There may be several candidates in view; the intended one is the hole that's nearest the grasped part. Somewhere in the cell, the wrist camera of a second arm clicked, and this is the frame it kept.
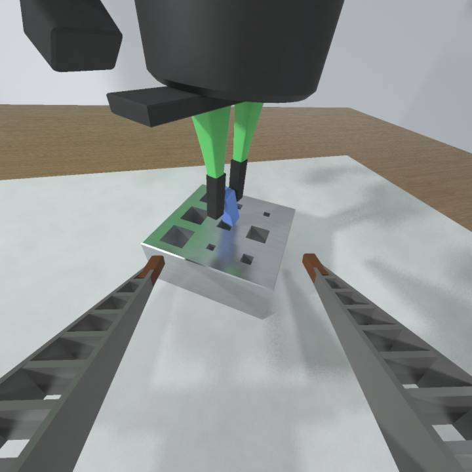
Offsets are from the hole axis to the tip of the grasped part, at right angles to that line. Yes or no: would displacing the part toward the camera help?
Yes

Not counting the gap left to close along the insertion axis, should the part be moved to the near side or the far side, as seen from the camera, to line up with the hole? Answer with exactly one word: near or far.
near

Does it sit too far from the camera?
Yes.

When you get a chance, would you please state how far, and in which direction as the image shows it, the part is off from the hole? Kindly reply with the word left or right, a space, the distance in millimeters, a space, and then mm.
right 5 mm

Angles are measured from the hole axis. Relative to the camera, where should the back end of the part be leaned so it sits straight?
Away from the camera

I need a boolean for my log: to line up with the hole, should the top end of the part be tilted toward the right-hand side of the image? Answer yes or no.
yes
